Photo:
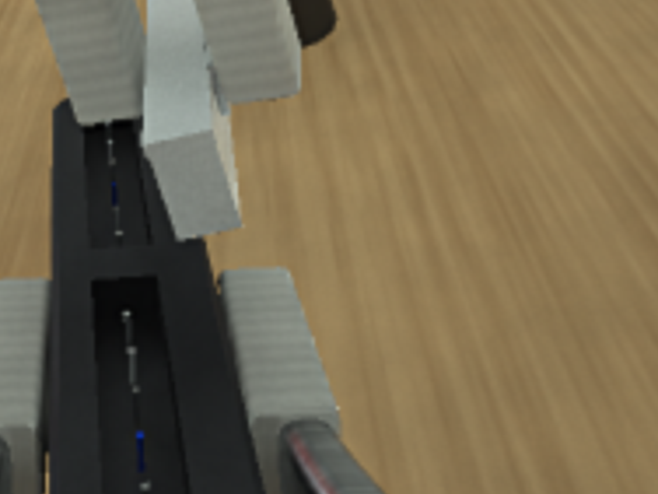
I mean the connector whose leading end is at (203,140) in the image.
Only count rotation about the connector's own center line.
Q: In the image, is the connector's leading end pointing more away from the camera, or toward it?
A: away
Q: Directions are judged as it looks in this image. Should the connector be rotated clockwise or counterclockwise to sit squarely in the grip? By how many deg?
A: clockwise, 9°
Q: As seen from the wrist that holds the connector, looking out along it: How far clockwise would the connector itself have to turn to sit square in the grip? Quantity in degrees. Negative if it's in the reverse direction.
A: 9
